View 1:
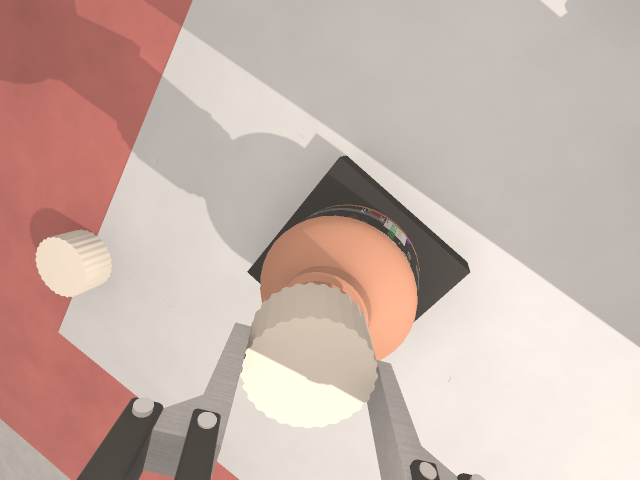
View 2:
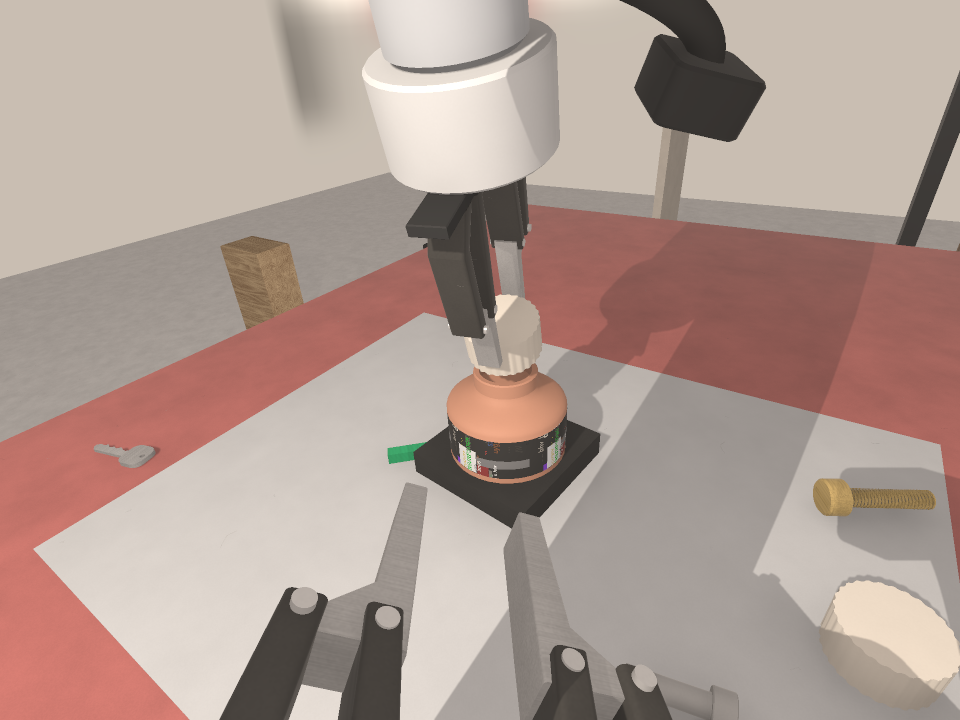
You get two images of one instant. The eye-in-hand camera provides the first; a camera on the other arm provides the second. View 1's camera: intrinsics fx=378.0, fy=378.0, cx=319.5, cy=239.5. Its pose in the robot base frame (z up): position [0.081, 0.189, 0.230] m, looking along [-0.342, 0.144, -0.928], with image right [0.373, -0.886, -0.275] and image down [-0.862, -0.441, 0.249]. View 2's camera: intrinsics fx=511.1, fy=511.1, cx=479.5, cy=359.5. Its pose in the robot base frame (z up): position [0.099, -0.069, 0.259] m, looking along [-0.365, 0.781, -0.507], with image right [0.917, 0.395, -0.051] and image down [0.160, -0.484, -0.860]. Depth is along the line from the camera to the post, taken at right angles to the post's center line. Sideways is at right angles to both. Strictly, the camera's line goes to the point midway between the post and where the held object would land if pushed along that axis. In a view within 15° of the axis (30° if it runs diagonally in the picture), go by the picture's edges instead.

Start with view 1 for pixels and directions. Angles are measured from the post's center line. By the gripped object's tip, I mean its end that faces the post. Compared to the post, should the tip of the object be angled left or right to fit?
Right.
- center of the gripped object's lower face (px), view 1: (309, 335)
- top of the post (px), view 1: (320, 318)
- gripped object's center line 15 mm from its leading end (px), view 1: (309, 358)
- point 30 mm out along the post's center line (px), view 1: (298, 353)
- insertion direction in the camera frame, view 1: [0.28, -0.25, 0.93]
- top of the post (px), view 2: (505, 368)
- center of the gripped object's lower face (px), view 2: (504, 347)
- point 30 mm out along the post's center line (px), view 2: (504, 328)
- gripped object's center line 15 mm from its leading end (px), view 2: (502, 331)
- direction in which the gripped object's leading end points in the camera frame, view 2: [0.15, 0.66, 0.73]
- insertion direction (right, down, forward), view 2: [0.05, 0.86, 0.51]
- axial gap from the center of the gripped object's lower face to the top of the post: 0.0160 m
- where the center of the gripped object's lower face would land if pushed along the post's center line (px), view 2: (505, 368)
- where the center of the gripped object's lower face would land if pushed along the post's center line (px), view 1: (320, 317)
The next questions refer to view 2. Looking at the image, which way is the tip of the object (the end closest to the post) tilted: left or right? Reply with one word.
right
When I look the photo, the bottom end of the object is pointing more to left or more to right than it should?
right
